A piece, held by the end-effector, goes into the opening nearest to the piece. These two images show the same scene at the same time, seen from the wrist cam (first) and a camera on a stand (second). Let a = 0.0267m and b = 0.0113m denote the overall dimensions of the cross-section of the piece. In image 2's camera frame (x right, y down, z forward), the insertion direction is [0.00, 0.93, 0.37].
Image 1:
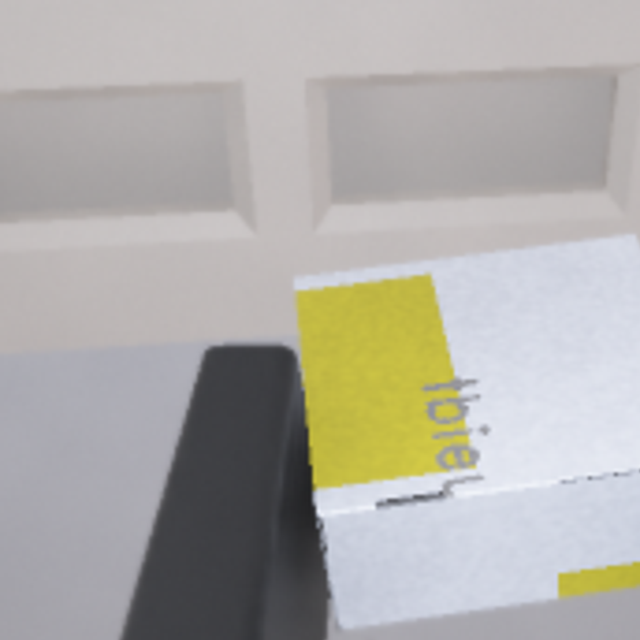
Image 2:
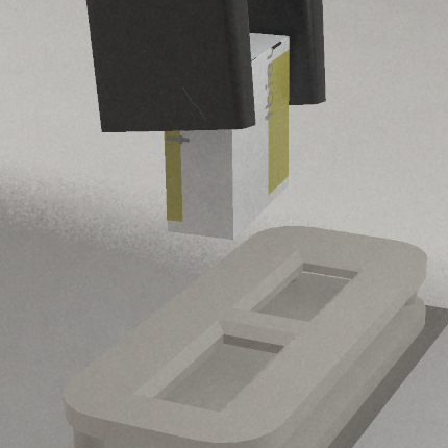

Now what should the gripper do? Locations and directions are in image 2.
Turn the piece 5 degrees clockwise, as seen from its rear end. Move the piece 2 mm left and 4 mm closer to the camera. Then push it straight in.
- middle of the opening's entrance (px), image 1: (474, 151)
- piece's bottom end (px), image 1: (468, 314)
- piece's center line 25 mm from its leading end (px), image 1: (524, 530)
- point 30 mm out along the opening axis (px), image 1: (532, 337)
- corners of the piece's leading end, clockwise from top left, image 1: (293, 276), (634, 232), (628, 348), (312, 390)
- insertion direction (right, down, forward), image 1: [-0.14, -0.69, 0.71]
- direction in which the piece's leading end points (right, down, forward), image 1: [-0.14, -0.69, 0.71]
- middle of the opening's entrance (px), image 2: (220, 362)
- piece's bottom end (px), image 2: (230, 208)
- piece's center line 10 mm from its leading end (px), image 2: (229, 151)
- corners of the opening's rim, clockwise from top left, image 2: (149, 390), (223, 325), (285, 336), (216, 404)
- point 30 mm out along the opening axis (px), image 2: (217, 197)
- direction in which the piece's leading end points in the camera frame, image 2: [0.00, 0.93, 0.37]
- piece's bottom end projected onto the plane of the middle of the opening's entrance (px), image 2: (232, 351)
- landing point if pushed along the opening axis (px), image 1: (427, 152)
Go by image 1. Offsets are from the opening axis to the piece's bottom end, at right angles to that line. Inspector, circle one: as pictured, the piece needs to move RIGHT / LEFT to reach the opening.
Right
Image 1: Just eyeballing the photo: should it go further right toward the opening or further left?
It should go further right.
